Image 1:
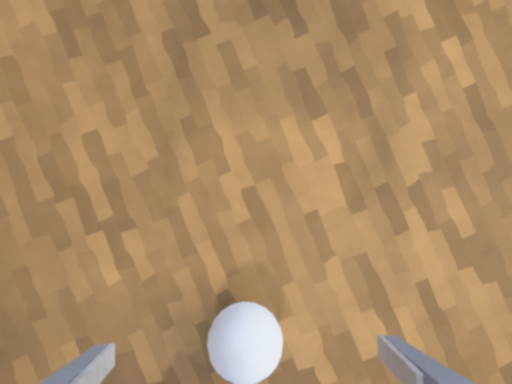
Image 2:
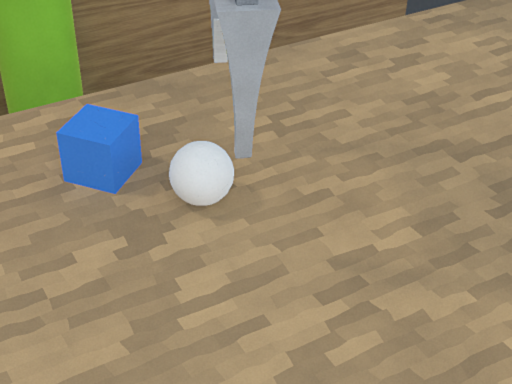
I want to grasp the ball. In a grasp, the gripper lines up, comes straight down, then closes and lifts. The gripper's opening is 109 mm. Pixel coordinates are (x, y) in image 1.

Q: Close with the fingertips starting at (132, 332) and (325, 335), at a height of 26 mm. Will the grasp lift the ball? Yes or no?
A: Yes
